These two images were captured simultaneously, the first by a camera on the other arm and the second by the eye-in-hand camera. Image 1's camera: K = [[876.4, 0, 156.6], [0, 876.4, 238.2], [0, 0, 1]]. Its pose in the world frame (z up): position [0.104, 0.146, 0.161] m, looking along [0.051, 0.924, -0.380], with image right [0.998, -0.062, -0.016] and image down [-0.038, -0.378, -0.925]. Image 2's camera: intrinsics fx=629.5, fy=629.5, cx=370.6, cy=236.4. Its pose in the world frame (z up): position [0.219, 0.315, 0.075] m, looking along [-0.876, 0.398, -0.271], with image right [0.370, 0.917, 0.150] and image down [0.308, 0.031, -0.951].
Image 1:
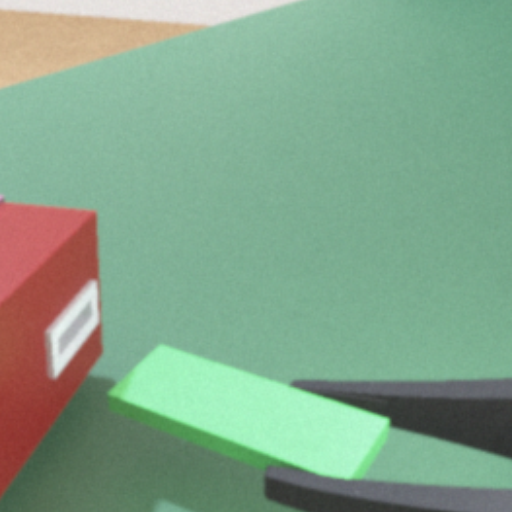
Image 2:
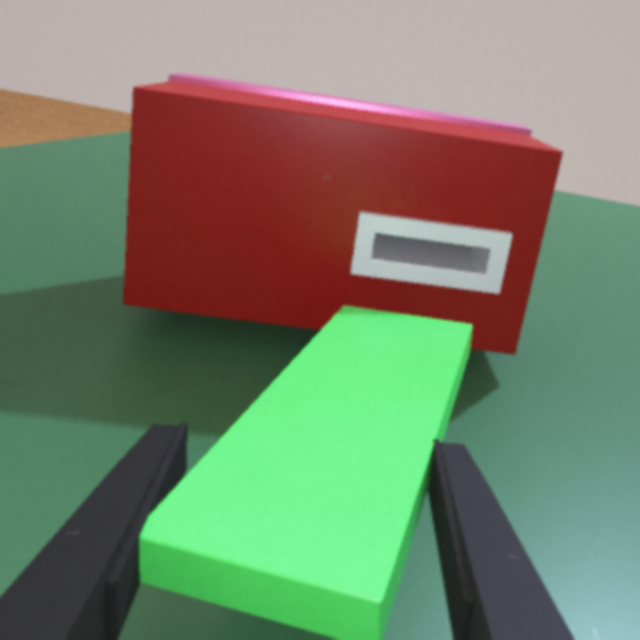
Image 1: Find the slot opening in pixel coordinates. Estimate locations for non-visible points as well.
[76, 327]
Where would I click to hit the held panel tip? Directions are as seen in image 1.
[135, 376]
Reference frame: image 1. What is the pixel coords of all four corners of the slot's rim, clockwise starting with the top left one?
[92, 298], [93, 316], [59, 358], [58, 339]
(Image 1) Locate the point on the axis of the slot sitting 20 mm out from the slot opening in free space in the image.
[137, 335]
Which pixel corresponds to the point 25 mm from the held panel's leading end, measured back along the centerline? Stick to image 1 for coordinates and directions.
[205, 401]
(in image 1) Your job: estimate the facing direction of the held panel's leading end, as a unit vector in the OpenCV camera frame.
[-0.83, -0.21, 0.52]
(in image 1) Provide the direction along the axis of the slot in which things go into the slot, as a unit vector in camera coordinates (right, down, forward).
[-0.96, -0.10, 0.27]
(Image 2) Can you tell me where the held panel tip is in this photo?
[405, 328]
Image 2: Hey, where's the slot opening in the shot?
[431, 254]
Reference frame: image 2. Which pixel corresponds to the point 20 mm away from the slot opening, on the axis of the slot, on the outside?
[442, 283]
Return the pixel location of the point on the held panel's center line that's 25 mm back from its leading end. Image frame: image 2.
[375, 379]
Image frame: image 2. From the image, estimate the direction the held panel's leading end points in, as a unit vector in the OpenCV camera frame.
[0.27, -0.23, 0.93]
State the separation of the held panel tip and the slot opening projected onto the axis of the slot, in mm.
21.1
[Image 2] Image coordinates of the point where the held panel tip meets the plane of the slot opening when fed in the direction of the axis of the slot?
[399, 292]
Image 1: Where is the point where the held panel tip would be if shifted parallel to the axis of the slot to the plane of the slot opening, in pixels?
[71, 367]
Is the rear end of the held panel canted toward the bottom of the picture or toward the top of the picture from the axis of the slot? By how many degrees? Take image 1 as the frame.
9° down
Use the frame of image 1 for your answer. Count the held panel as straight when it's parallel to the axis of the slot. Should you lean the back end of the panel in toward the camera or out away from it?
away
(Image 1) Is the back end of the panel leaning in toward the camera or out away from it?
toward
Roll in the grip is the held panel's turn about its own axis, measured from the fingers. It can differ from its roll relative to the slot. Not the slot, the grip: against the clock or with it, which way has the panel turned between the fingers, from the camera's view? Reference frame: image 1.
against
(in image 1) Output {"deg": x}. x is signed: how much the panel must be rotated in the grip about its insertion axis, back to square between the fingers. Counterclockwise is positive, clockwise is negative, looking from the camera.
{"deg": -2}
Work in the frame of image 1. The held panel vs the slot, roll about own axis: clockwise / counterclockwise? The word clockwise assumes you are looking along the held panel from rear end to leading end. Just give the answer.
Counterclockwise
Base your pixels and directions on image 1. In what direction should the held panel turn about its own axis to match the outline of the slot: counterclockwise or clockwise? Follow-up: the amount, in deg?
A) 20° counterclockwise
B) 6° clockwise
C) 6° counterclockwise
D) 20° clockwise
B
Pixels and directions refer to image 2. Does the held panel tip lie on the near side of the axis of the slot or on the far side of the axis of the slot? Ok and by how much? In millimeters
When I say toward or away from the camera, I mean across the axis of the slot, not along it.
7.3 mm to the far side
